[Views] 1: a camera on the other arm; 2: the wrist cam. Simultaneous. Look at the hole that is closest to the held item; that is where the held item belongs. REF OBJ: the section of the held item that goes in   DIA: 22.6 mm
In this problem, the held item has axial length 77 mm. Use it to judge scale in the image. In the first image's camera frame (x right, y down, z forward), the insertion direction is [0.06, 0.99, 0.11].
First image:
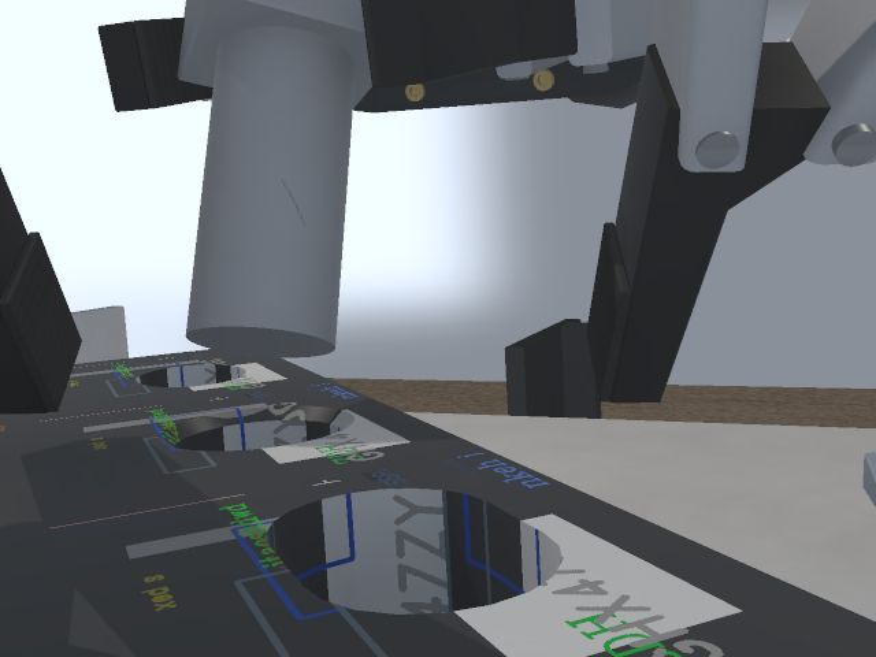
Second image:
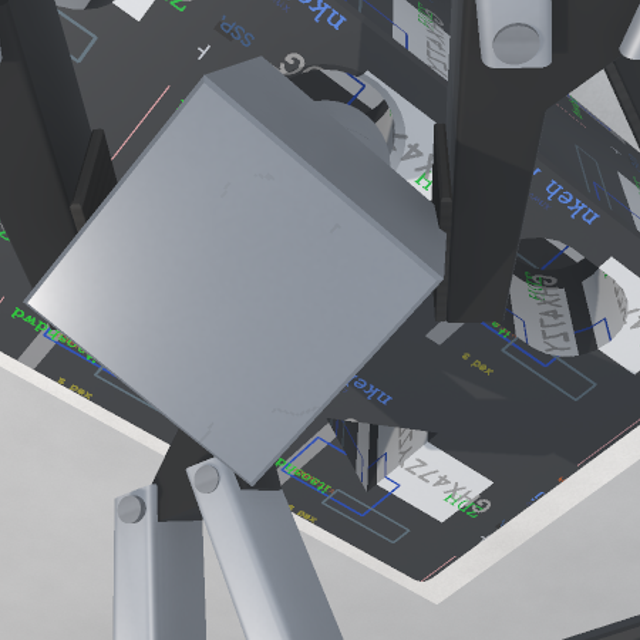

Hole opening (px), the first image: (258, 426)
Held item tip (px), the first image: (261, 343)
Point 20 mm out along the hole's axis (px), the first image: (247, 296)
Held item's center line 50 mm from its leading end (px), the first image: (288, 47)
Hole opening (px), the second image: (326, 137)
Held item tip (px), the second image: (326, 164)
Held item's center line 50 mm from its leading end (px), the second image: (276, 230)
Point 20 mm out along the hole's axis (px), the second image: (319, 193)
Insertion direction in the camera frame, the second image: [0.01, -0.56, 0.83]
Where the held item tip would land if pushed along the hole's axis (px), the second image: (330, 130)
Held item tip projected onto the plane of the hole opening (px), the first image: (267, 424)

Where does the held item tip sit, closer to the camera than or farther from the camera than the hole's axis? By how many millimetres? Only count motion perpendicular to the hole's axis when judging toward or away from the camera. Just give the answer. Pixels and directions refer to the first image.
Farther, 0.6 mm

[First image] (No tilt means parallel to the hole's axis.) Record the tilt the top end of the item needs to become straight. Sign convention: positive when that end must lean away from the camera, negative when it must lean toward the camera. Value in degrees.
-18°

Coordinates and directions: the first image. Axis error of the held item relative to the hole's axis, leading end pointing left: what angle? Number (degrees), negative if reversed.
10

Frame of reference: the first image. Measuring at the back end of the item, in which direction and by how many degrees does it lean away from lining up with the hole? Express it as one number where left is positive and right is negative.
-10°

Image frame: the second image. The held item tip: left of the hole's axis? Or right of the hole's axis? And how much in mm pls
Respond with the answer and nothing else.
Right, 0.6 mm

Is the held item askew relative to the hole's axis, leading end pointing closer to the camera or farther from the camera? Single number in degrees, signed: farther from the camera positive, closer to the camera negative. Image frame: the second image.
20

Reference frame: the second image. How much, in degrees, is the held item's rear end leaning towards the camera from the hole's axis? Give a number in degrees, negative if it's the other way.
20
